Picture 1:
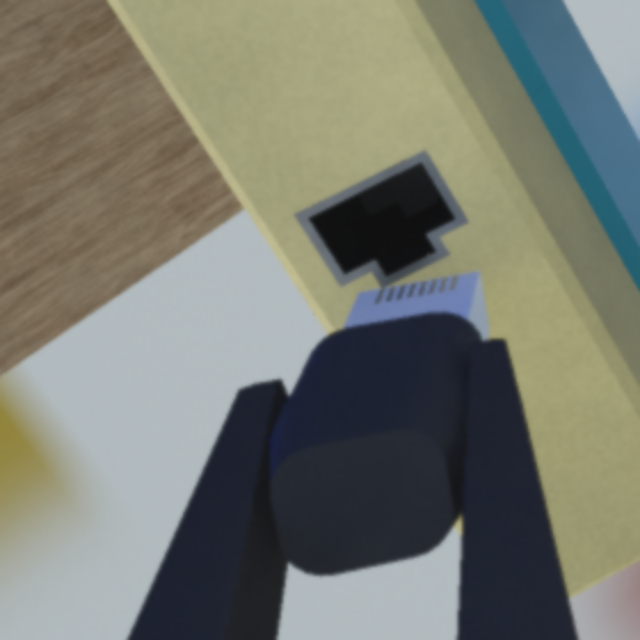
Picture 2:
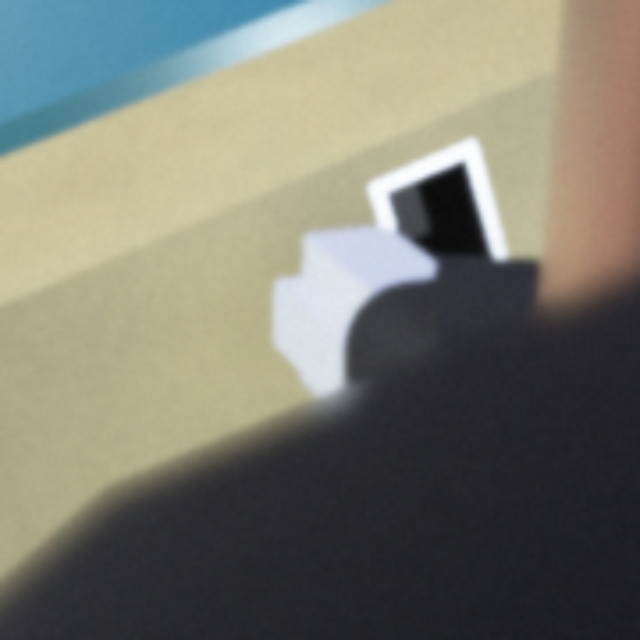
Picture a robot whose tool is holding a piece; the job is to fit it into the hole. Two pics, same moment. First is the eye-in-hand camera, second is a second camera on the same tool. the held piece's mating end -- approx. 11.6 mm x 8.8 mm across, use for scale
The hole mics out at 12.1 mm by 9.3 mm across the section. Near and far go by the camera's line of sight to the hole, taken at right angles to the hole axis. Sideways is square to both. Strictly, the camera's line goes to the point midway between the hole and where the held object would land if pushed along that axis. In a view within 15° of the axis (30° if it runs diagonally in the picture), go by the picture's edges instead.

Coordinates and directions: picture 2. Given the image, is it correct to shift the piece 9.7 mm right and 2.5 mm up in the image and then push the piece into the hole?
No. Swing the piece's back end 2° left, pivoting on its leading end. Turn it 19° counterclockwise, as seen from its back end. Then make that move, and push it straight in.
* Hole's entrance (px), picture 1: (383, 218)
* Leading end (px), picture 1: (425, 310)
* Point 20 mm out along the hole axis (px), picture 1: (345, 312)
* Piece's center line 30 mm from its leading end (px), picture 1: (372, 476)
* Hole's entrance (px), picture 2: (445, 242)
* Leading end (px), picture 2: (342, 302)
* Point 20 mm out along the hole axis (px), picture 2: (565, 337)
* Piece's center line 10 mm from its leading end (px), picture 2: (397, 351)
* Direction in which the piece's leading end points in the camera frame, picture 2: [-0.42, -0.34, 0.84]
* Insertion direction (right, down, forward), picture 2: [-0.38, -0.34, 0.86]
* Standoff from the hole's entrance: 2.7 mm
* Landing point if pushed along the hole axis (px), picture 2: (329, 289)
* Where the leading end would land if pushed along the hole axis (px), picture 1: (428, 298)
